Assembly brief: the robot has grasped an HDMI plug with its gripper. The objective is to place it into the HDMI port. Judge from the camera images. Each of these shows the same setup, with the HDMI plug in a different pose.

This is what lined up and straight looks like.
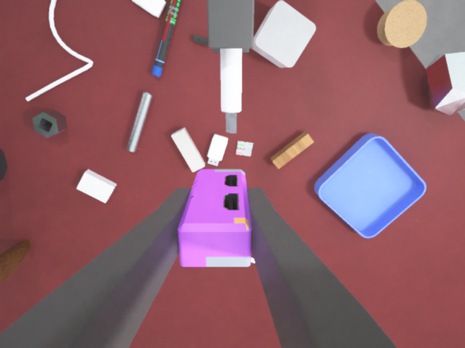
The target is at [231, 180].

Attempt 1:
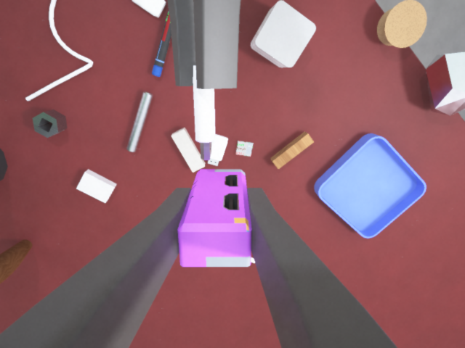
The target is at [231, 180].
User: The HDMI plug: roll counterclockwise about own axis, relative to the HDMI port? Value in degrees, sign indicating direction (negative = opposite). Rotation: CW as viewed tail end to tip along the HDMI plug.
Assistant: 0
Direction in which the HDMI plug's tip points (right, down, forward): [0.00, 0.94, 0.34]

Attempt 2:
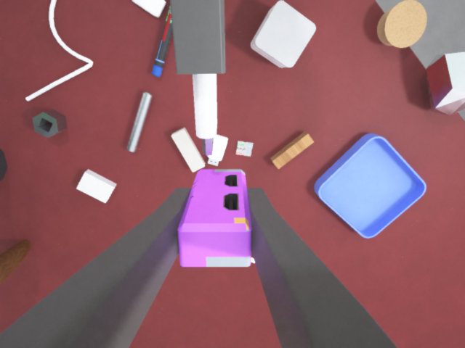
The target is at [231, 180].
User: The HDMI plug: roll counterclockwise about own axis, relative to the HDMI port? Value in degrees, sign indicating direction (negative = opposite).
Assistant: 1
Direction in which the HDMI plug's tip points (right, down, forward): [-0.01, 0.85, 0.52]

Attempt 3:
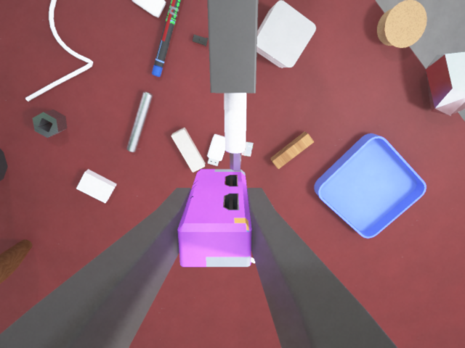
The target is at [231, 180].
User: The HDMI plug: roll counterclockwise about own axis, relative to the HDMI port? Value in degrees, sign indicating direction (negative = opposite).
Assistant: -4
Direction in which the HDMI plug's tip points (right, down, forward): [0.00, 0.90, 0.43]

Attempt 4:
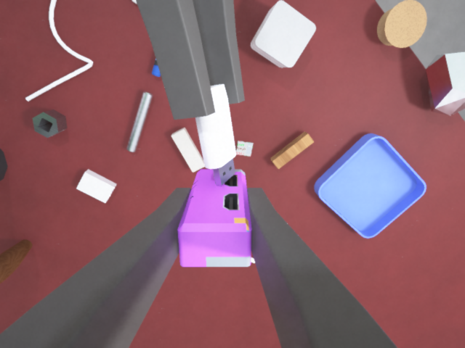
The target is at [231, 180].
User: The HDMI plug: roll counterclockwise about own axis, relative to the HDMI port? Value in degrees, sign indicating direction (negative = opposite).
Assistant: -27
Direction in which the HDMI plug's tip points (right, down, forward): [0.15, 0.92, 0.36]

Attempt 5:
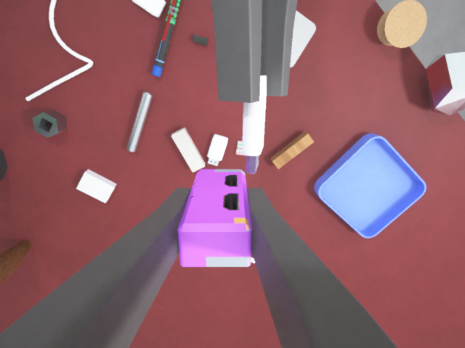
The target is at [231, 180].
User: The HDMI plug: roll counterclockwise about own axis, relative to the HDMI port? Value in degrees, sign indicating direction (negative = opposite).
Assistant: -11
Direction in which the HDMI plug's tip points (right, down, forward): [-0.02, 0.94, 0.34]

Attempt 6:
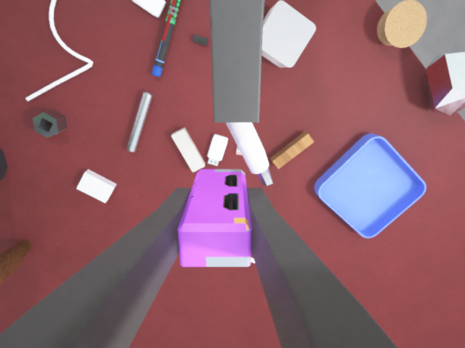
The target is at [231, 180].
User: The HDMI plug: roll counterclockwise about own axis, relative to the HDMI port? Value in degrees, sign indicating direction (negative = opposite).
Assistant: 0
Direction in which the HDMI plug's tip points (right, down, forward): [0.42, 0.77, 0.48]
